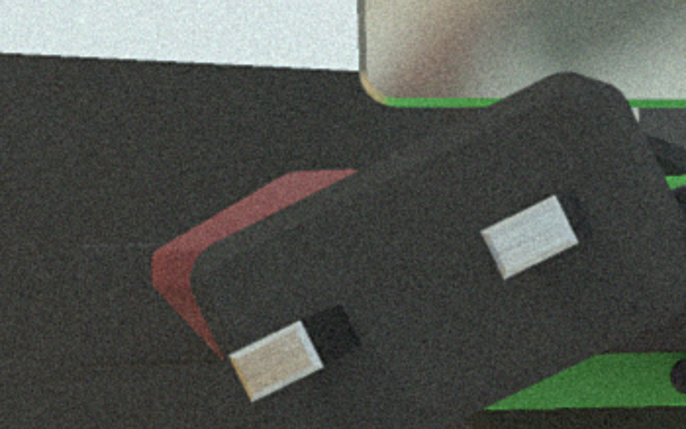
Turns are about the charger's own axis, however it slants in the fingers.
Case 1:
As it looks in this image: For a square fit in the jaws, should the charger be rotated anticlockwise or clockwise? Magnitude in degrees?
clockwise, 24°
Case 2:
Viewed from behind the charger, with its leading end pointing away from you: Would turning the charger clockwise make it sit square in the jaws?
no
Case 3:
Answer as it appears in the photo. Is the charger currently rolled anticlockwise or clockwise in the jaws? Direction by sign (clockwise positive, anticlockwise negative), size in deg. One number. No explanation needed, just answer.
-24
